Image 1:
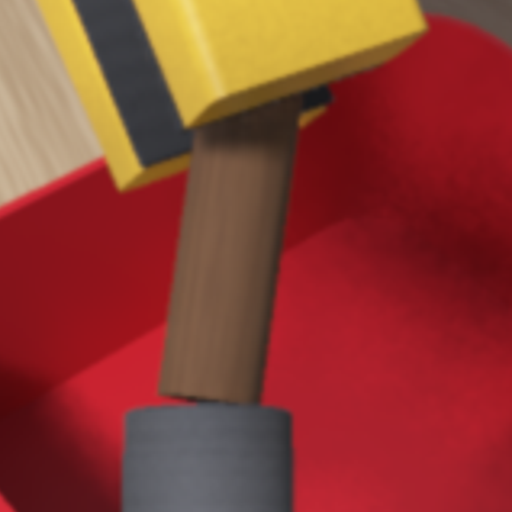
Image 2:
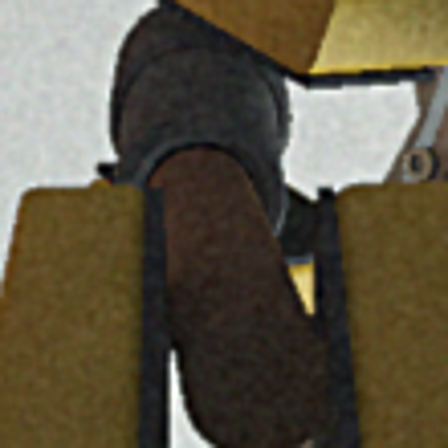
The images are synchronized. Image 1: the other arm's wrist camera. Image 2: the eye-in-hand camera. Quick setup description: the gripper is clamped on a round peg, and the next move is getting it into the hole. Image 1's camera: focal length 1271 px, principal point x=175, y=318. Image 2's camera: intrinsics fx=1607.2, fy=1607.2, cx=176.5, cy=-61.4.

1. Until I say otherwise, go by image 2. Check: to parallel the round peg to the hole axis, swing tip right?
Yes

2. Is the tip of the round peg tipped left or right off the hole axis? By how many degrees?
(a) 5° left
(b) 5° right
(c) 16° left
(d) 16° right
a

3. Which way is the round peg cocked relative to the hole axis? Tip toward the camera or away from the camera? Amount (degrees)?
Away, 7°

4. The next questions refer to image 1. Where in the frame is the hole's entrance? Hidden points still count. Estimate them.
x=208, y=411

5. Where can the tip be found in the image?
x=208, y=401

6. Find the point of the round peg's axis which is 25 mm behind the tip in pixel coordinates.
x=247, y=129

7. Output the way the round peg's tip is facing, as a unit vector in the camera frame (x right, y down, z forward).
[-0.14, 0.98, -0.12]

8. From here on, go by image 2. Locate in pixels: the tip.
x=199, y=202

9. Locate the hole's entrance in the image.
x=199, y=199

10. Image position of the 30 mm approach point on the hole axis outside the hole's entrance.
x=200, y=375

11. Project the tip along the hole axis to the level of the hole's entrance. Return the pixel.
x=199, y=198

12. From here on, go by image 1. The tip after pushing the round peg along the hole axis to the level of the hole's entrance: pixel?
x=208, y=411

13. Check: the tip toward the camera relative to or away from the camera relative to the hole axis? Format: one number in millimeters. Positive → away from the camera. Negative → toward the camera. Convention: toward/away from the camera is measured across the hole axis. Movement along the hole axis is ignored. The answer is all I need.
0.0
